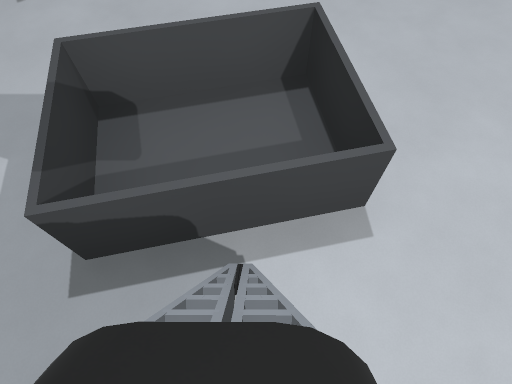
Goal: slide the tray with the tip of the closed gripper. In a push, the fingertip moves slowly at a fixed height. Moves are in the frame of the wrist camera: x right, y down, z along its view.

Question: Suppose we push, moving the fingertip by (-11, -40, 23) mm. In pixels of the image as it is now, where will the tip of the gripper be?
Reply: (221, 182)

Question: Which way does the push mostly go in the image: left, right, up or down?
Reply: up

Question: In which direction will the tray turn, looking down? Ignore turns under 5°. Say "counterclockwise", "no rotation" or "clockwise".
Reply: no rotation
